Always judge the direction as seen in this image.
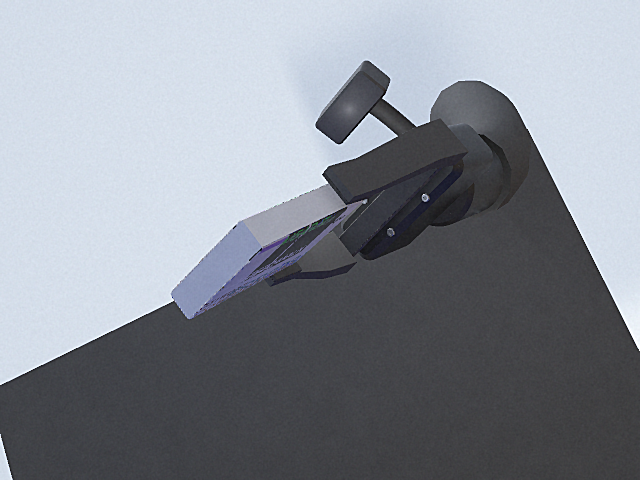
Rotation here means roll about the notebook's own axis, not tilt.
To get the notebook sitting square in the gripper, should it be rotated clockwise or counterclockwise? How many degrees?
counterclockwise, 4°
